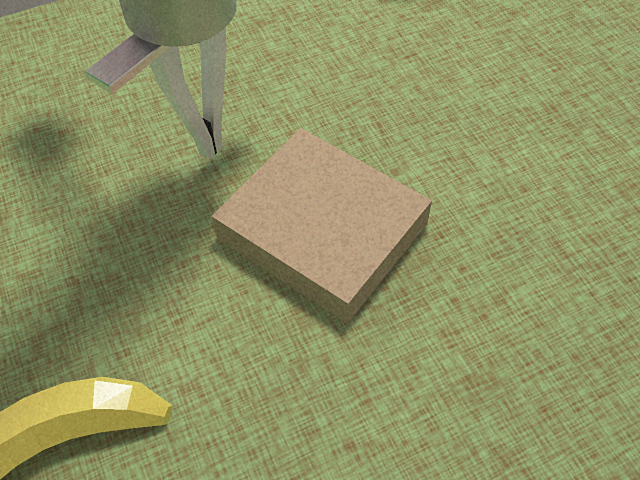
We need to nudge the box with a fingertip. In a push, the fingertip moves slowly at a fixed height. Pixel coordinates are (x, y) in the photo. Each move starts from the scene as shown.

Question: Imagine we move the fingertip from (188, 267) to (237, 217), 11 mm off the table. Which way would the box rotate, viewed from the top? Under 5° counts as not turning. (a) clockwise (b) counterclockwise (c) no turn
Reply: a

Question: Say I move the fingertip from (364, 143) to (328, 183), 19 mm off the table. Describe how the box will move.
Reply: It slides, and turns counterclockwise by about 5° (seen from above).

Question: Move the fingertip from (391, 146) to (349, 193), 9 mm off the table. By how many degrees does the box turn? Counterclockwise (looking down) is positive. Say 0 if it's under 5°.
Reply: 0

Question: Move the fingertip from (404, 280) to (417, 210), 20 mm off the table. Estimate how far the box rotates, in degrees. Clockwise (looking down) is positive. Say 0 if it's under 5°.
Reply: -9

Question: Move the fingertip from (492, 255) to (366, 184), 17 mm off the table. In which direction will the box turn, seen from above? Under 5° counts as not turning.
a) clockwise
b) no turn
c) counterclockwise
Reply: c

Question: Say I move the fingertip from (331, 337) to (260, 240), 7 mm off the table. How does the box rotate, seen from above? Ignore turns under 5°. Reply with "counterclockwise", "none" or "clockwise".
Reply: clockwise

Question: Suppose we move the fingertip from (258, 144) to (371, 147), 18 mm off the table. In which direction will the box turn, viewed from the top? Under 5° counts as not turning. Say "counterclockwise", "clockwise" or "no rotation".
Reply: clockwise

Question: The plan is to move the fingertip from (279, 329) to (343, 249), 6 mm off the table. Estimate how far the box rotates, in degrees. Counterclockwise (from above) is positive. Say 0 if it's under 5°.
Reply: 21

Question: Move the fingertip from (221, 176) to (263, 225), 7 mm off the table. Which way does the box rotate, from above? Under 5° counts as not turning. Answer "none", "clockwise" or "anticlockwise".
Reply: anticlockwise

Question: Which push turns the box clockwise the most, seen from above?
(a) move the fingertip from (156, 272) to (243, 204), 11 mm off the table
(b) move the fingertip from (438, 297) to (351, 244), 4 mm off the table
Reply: (a)

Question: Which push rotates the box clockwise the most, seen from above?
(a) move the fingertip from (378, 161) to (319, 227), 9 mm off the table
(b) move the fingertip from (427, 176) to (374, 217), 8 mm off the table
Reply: (b)
